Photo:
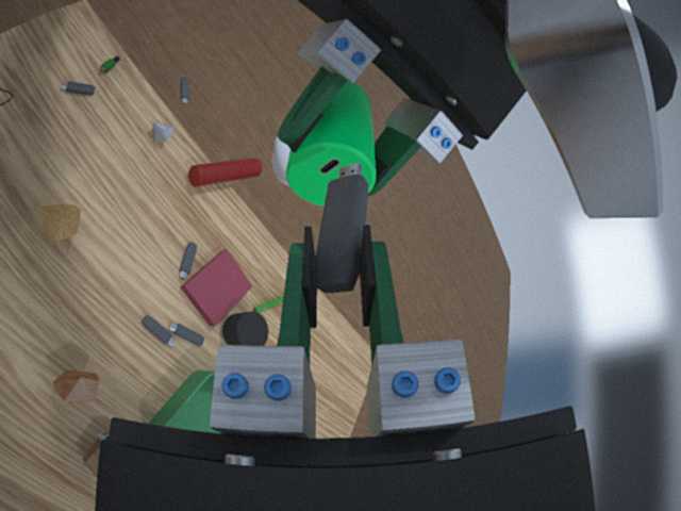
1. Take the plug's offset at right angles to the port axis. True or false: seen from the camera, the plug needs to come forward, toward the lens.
False
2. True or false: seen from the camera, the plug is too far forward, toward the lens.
True
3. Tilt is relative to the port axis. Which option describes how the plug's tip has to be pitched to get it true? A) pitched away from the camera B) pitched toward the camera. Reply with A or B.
A
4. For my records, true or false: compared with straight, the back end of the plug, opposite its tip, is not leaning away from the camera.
False
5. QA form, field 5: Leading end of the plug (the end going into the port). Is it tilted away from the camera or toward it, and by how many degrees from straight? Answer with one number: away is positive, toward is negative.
-5°
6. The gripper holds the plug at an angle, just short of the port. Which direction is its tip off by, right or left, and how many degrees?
Right, 4 degrees
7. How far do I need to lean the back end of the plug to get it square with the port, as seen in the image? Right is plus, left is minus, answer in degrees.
4°
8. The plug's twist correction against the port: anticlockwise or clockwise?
The twist correction is anticlockwise.
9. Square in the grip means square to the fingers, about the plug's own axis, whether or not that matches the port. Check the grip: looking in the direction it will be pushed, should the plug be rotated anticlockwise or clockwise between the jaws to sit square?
It should be rotated clockwise between the jaws.
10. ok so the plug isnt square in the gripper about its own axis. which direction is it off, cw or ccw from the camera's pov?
ccw
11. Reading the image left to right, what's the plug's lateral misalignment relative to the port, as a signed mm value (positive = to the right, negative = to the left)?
+7.4 mm
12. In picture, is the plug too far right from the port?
Yes
